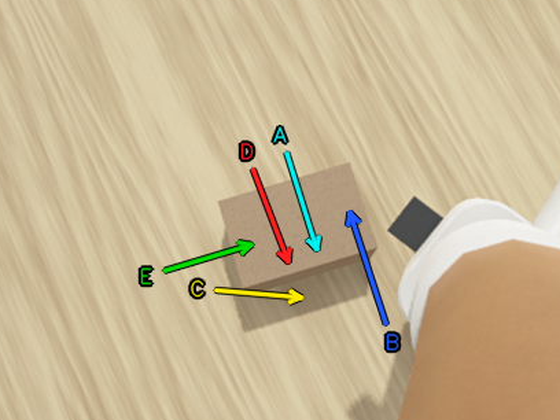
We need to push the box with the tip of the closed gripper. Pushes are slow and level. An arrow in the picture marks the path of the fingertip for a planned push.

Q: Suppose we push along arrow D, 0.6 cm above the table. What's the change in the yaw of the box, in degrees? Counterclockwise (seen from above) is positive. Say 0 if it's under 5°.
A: 56
